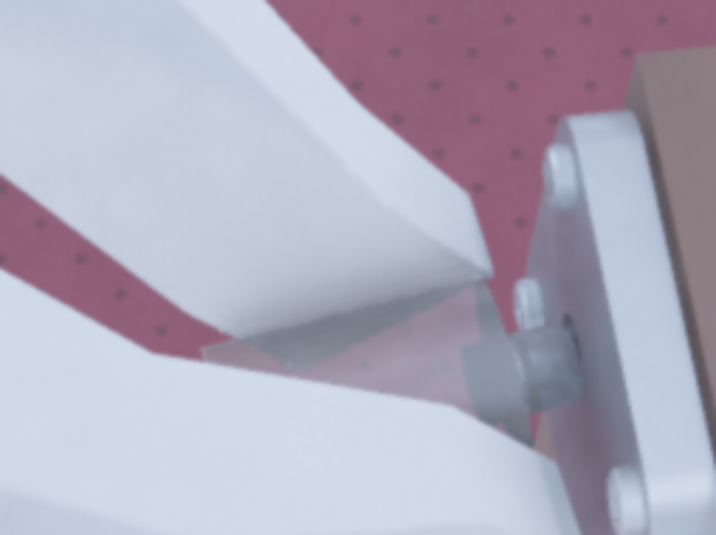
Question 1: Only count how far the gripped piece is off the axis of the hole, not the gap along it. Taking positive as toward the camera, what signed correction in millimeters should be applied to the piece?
-4.3 mm
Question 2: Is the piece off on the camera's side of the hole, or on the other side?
the camera's side
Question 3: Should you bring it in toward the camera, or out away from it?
Out away from it
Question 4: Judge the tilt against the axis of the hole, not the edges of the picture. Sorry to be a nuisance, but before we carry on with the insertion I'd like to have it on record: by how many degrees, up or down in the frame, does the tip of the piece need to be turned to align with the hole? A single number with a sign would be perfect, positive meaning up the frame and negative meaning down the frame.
-8°
